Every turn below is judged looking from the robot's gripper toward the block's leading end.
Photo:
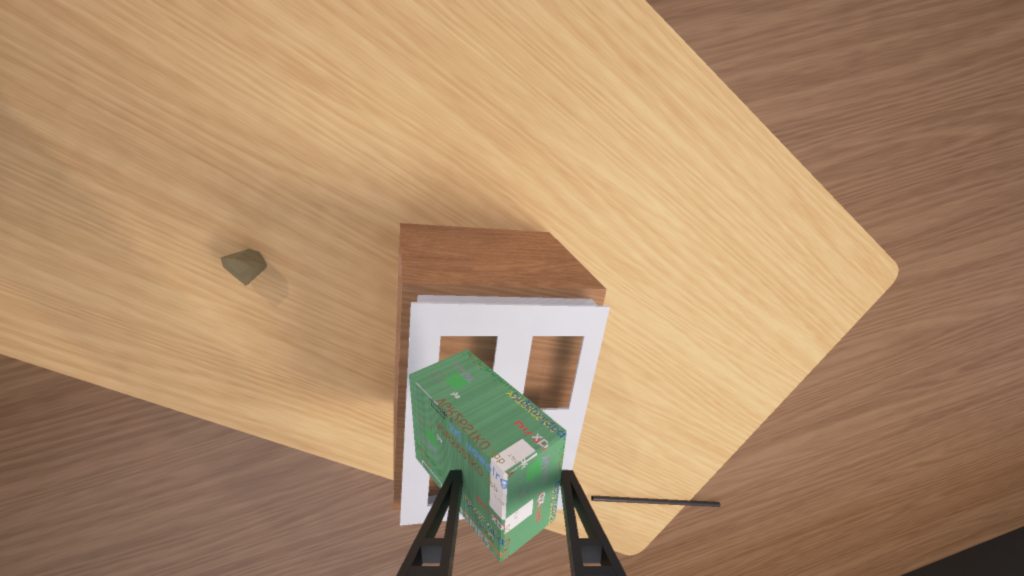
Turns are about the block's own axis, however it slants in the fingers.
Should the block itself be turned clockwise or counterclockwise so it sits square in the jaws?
counterclockwise
